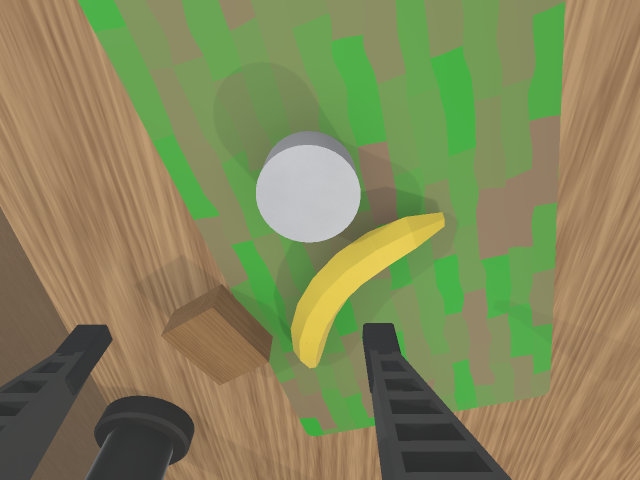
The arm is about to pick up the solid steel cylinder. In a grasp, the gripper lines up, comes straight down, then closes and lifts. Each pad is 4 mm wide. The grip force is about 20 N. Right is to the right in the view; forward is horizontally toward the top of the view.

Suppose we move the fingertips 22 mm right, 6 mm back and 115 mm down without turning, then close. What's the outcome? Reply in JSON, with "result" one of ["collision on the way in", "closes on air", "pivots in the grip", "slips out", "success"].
{"result": "success"}
